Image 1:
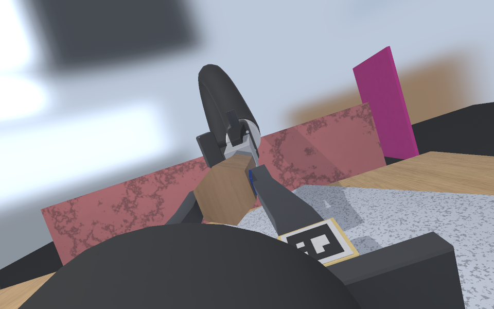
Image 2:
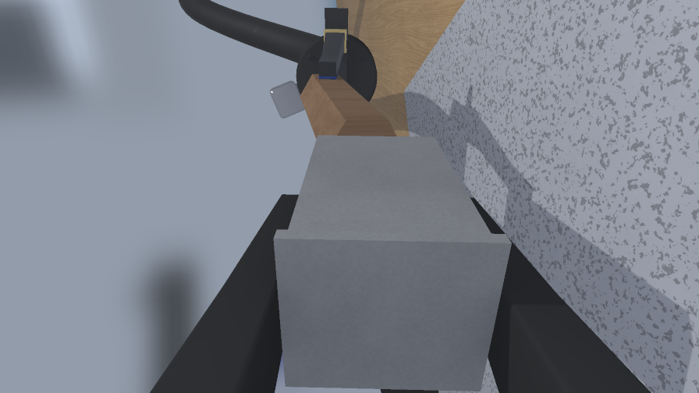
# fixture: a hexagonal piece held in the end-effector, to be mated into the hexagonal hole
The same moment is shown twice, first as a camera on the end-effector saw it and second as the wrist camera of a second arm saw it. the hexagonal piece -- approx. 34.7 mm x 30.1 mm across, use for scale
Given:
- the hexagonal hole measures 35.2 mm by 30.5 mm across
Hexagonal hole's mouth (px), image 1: x=242, y=163
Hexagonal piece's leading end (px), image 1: x=242, y=168
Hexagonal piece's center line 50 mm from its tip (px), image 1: x=238, y=175
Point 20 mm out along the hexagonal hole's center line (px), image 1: x=242, y=168
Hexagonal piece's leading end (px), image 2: x=365, y=156
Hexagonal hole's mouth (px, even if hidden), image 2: x=373, y=182
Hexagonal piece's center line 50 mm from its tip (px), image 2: x=344, y=125
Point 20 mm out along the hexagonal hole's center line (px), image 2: x=371, y=162
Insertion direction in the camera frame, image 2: [-0.02, 0.42, -0.91]
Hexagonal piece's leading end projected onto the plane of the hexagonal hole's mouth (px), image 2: x=367, y=184
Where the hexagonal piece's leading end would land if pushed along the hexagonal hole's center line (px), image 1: x=242, y=161

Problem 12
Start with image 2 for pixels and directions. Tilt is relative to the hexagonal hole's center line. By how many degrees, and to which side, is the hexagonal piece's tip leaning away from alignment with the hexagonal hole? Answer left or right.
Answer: 11.5 degrees, right

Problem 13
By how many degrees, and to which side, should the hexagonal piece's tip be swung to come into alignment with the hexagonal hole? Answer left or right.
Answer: 11.5 degrees, left

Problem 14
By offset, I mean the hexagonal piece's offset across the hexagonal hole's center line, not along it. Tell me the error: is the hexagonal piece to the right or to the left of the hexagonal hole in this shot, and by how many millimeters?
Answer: To the left, 2.4 millimeters

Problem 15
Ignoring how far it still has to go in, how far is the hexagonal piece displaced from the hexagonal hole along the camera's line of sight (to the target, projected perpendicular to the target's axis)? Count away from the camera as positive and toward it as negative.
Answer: +0.7 mm

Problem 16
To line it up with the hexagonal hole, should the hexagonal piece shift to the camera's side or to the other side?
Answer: the camera's side

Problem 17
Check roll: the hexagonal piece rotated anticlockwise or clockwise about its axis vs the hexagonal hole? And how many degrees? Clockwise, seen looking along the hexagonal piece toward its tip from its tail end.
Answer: Anticlockwise, 1.4 degrees

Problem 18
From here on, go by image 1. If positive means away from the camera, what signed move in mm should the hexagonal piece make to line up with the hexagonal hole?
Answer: +2.4 mm

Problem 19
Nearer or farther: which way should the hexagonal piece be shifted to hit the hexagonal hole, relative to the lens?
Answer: Farther
